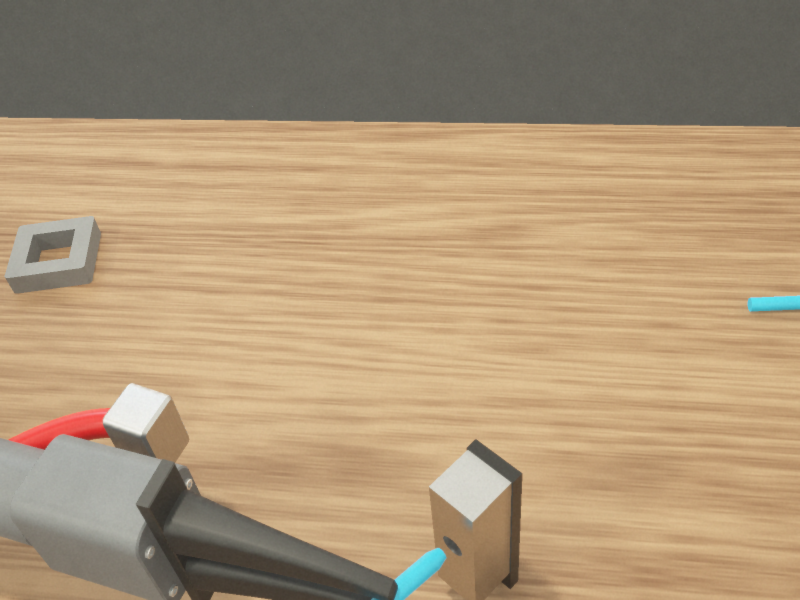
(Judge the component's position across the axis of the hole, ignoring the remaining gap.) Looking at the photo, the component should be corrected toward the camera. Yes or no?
No
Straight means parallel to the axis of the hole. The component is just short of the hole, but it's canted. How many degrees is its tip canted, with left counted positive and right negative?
-4°
